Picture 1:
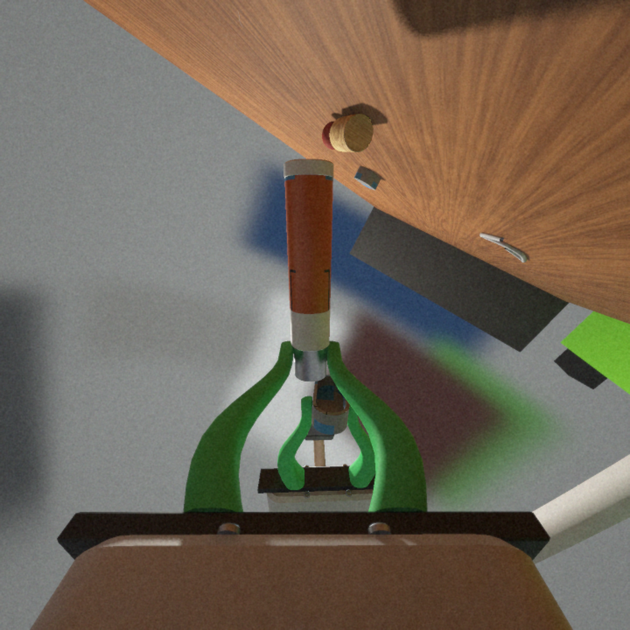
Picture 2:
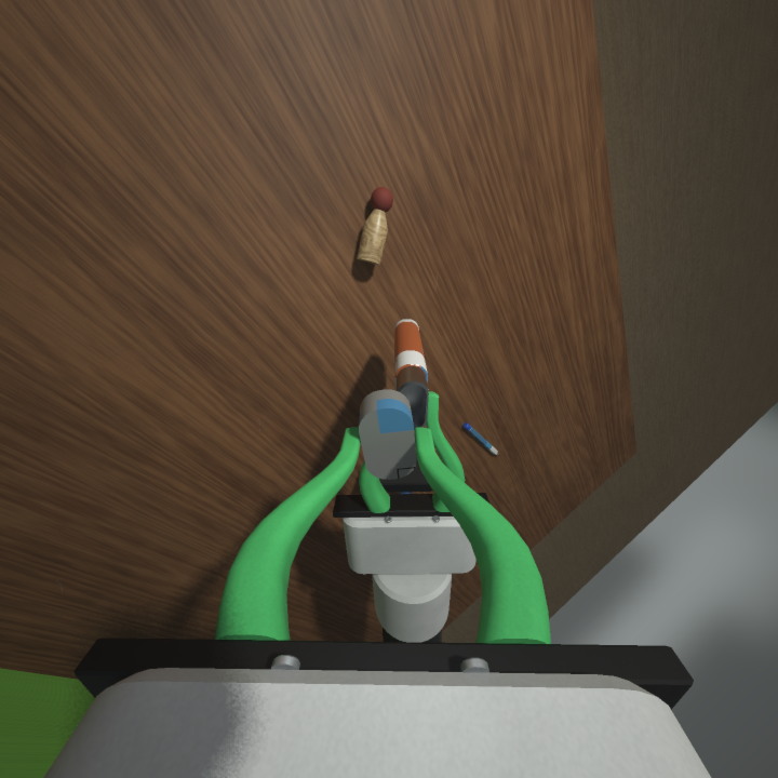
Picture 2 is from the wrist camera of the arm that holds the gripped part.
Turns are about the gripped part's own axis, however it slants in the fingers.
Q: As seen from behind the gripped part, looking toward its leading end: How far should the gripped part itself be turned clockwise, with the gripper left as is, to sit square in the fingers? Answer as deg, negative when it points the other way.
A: 6
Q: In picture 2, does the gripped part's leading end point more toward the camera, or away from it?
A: away
